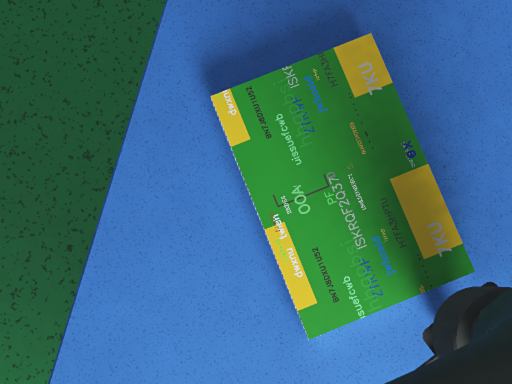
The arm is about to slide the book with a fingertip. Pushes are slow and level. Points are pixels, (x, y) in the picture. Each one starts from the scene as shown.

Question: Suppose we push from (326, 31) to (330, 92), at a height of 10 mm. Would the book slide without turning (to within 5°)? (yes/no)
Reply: yes

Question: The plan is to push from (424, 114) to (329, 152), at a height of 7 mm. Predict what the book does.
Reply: It slides, and turns counterclockwise by about 25° (seen from above).

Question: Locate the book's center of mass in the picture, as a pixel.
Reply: (339, 184)

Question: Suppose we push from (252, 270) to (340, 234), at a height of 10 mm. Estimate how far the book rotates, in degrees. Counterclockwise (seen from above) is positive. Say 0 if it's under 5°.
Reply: 22

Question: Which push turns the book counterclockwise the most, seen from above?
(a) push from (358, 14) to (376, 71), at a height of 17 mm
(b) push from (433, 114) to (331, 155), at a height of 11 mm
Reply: (b)

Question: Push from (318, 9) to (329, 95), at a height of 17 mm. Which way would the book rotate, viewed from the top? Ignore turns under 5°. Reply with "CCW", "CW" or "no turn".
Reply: no turn
